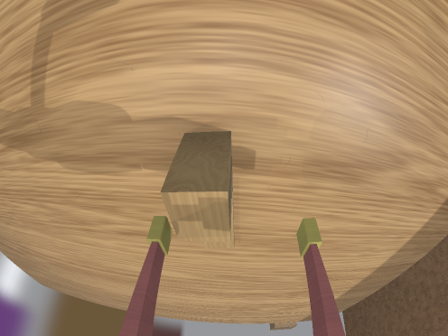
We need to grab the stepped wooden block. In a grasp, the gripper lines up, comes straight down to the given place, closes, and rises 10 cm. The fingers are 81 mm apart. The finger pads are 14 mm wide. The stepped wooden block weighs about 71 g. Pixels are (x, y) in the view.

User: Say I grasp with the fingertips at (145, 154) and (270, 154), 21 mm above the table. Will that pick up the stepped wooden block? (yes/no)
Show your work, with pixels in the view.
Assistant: Way in: clear.
The fingers overlap it by 40 mm from their tips.
Width at the pads: 32 mm
Once gripped, the pads press on it head-on.
Weight: about 71 g
Center of mass: (209, 196), 38 mm horizontally from the middle of where it's gripped
The pads can hold that.
Answer: yes
